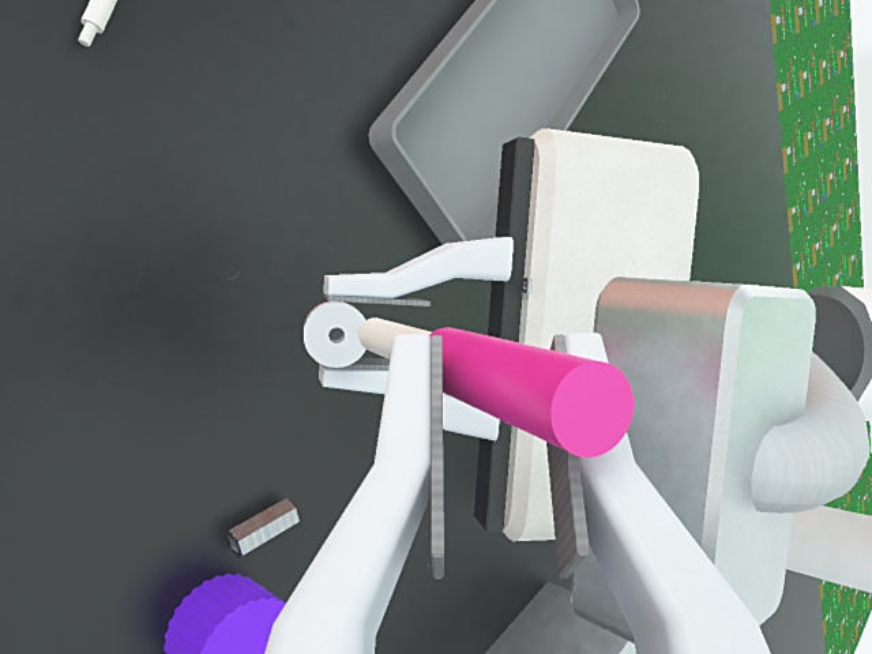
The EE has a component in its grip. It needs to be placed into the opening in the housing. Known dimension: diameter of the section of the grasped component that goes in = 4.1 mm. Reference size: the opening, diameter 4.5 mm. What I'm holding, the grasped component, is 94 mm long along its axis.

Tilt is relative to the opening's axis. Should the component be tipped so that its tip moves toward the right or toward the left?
Its tip should move toward the right.
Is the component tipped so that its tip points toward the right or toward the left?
Its tip points toward the left.
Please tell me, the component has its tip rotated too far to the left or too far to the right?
Too far to the left.
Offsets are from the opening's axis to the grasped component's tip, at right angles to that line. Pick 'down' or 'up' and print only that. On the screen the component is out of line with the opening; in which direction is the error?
up
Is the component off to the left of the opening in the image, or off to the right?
It's off to the right.
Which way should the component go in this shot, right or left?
It should go left.
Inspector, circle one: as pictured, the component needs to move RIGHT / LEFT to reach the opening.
Left
